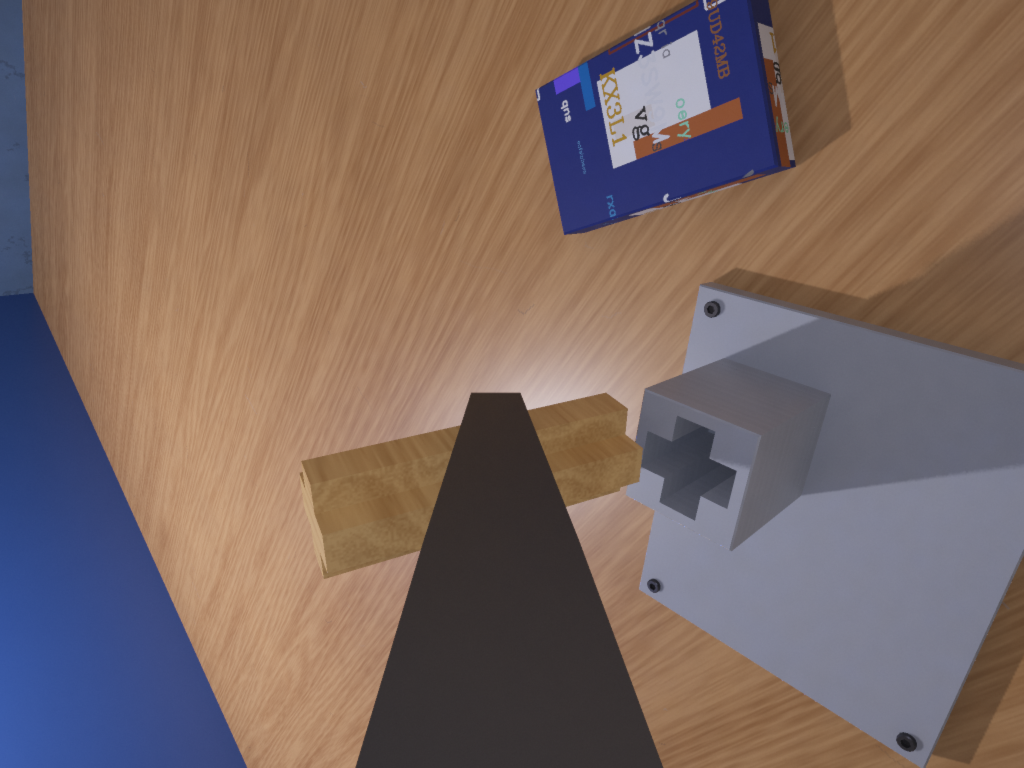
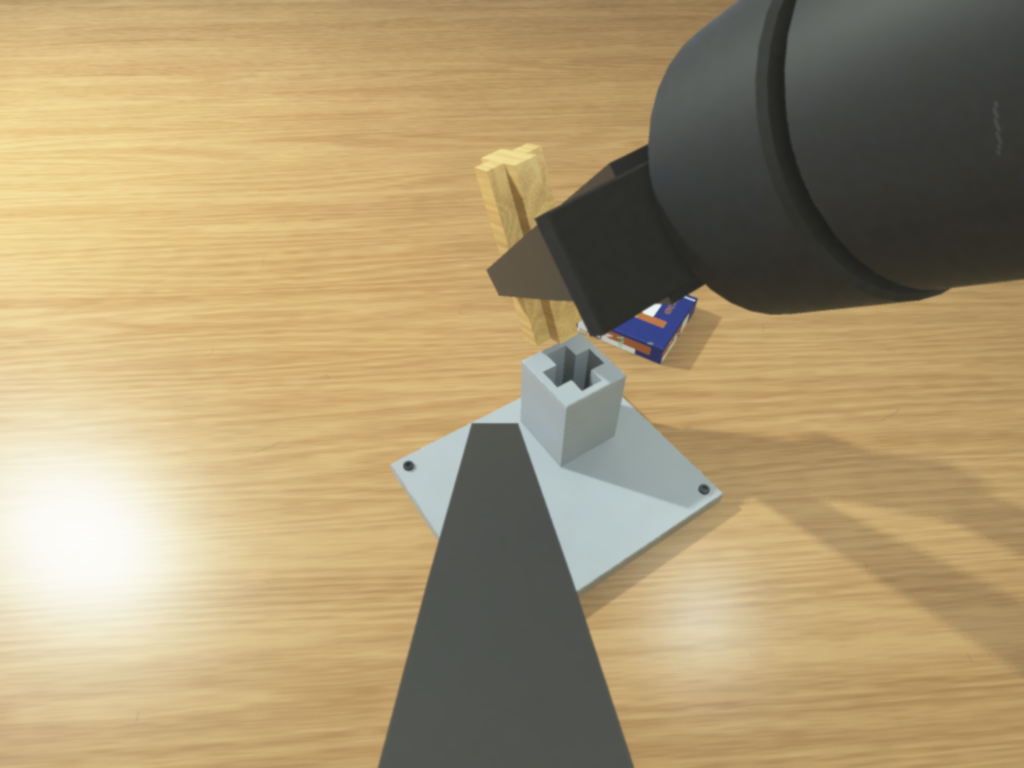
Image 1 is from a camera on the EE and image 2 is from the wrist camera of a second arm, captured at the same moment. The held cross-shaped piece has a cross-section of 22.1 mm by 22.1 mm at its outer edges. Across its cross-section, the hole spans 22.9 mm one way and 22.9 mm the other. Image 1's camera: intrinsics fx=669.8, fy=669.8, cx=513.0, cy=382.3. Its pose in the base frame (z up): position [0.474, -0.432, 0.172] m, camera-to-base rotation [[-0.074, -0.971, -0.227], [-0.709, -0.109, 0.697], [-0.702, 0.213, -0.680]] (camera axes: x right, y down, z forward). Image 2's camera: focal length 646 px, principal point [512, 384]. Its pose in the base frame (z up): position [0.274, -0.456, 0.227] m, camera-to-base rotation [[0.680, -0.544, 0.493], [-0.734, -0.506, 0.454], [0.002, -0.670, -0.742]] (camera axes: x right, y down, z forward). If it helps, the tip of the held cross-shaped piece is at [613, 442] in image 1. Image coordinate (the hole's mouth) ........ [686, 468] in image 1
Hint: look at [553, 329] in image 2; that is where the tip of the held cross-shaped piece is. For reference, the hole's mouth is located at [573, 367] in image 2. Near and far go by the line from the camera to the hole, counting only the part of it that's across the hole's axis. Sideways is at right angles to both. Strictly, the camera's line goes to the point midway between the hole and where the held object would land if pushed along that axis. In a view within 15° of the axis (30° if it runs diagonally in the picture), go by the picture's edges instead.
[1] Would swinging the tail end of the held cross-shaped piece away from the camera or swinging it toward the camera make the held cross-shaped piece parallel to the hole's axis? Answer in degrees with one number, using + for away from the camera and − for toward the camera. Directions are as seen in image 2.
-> -11
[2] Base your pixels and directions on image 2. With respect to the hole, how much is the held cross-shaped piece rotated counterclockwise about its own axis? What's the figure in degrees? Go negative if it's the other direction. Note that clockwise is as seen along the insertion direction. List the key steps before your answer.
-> Across its tip, its midline runs from [530, 342] to [575, 317]
Matched to the hole, that would run from [530, 342] to [575, 317]
So it's rolled about 0°
Answer: 0
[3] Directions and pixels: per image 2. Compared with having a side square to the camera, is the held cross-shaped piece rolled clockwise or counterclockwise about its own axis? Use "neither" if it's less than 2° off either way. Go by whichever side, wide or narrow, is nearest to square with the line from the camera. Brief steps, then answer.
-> Across its tip, its midline runs from [530, 342] to [575, 317]
Square to the camera, that would run from [526, 337] to [580, 322]
So it's rolled about 28° counterclockwise
Answer: counterclockwise
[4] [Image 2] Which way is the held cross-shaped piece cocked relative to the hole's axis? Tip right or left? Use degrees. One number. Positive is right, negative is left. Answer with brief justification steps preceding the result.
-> Tip at [553, 329]
50 mm back along its center line: [521, 210]
If it were straight, that would be at [560, 221]
The difference has a component of 40.6 px left
At about 2.9 px/mm, that's 40.6 / 2.9 = 14.0 mm
Its tail end leans asin(14.0 / 50) = 16° that way, so its tip points right
Answer: 16
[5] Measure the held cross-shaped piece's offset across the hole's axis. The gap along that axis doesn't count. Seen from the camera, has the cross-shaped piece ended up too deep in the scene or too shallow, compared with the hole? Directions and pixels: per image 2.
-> Too deep
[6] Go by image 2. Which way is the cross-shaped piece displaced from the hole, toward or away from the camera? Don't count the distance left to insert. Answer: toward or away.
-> away
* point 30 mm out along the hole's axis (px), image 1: [605, 514]
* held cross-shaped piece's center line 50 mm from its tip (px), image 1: [408, 495]
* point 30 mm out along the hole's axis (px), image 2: [579, 308]
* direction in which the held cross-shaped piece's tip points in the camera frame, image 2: [0.26, 0.79, 0.56]
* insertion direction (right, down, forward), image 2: [0.00, 0.67, 0.74]
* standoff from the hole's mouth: 6.4 mm
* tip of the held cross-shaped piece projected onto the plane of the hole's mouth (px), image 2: [552, 341]
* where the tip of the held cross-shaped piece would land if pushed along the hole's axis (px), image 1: [629, 434]
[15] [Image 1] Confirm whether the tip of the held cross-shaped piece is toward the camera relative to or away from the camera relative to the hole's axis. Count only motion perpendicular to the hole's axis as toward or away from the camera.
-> away
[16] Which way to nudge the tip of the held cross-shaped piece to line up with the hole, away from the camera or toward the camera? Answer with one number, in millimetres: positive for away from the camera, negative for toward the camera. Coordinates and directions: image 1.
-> -10.1
